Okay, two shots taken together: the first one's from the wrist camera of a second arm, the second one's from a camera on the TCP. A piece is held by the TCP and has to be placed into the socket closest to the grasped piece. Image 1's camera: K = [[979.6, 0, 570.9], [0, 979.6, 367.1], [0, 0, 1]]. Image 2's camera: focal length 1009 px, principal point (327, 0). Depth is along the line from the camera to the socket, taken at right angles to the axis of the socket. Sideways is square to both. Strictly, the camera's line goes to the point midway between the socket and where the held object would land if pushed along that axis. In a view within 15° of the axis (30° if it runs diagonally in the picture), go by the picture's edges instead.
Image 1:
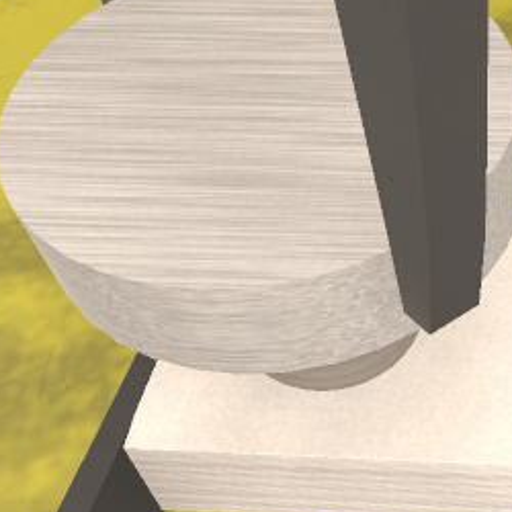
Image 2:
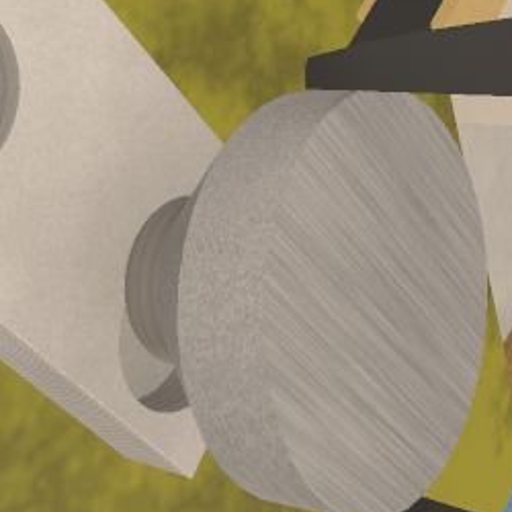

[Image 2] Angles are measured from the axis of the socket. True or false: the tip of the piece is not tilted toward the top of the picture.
True
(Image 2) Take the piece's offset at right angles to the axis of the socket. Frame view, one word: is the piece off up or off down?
up
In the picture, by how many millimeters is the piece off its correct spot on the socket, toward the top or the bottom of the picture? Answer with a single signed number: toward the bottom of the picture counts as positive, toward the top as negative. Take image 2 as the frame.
-7 mm
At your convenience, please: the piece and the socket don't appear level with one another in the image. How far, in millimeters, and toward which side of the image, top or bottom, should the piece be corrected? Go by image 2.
Toward the bottom, 7 mm
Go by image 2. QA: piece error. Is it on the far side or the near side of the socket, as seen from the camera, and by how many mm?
Near side, 3 mm
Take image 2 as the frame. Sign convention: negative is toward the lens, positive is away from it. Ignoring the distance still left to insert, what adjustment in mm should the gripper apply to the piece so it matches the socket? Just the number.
3
